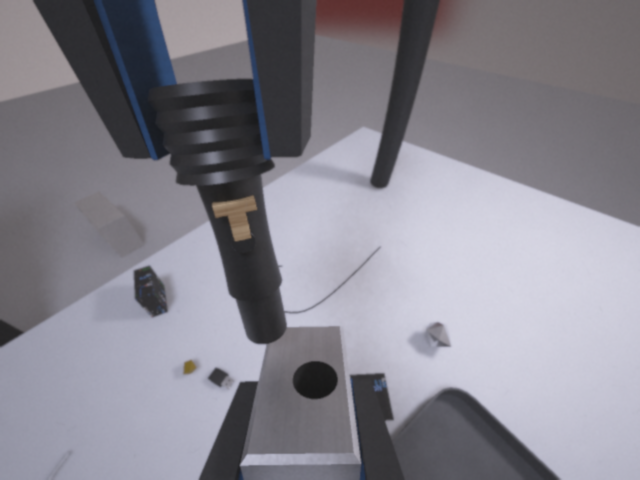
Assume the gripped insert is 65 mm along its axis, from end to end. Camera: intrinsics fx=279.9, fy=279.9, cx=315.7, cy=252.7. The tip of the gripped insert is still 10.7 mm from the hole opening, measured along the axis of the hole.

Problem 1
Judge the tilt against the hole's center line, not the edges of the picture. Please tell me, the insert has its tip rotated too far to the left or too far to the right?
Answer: Too far to the right.
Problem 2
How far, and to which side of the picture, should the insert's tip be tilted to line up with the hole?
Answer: 5° to the left
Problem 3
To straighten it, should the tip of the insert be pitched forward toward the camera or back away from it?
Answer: The tip should be pitched forward toward the camera.
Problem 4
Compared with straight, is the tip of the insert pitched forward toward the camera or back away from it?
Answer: The tip is pitched back away from the camera.
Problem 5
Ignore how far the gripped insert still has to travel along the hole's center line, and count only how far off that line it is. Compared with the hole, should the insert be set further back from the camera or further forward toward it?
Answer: Further forward
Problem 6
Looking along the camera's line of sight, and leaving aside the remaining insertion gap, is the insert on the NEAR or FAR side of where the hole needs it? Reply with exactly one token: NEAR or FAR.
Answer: FAR
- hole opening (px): (315, 378)
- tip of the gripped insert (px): (267, 329)
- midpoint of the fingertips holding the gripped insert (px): (224, 149)
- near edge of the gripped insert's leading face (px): (266, 344)
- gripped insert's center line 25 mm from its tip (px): (249, 259)
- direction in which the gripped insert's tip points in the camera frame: [0.10, 0.87, 0.48]
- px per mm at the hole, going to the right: 3.4
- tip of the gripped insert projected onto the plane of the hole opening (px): (270, 355)
